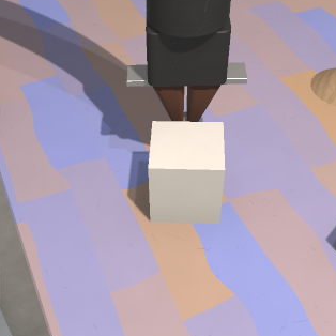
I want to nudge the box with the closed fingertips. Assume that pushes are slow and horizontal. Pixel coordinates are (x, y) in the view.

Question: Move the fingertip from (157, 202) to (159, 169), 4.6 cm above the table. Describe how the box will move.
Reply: It slides, and turns clockwise by about 25° (seen from above).
